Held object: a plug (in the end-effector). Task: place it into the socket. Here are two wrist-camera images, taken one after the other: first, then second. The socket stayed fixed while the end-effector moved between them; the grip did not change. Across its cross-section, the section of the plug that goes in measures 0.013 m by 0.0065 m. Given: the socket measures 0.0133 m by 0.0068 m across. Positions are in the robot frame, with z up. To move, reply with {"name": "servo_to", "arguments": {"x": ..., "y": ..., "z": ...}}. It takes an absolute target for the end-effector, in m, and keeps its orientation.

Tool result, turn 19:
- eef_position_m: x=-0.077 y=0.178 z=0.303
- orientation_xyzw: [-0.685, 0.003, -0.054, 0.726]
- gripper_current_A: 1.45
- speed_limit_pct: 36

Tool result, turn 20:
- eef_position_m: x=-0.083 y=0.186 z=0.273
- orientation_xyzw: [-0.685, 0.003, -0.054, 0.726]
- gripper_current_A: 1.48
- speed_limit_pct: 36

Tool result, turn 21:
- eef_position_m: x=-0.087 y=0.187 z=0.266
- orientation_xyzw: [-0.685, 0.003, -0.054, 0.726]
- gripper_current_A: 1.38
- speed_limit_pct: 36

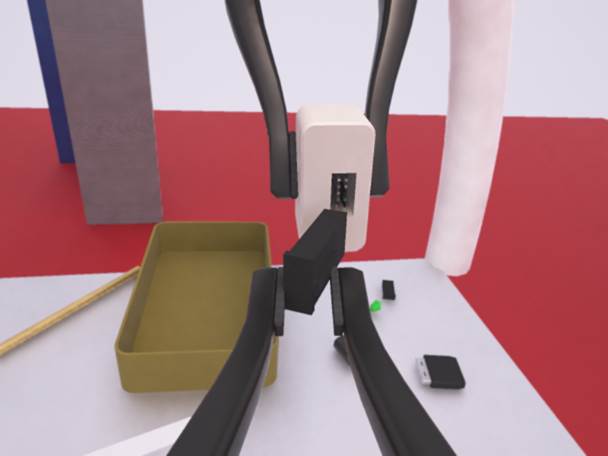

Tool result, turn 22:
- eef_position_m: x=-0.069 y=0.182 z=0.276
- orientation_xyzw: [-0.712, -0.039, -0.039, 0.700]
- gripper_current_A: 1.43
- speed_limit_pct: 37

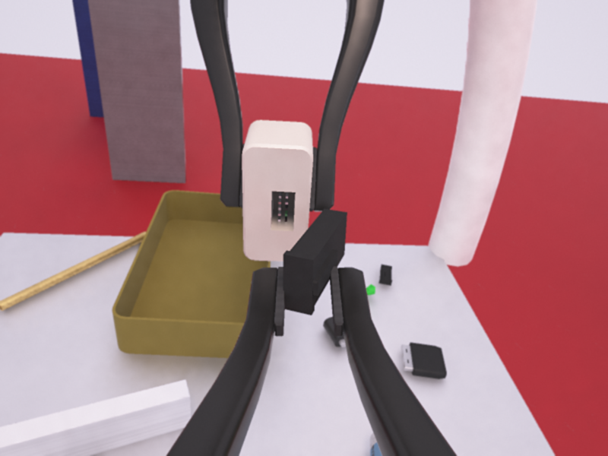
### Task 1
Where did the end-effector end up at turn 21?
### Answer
x=-0.087 y=0.187 z=0.266
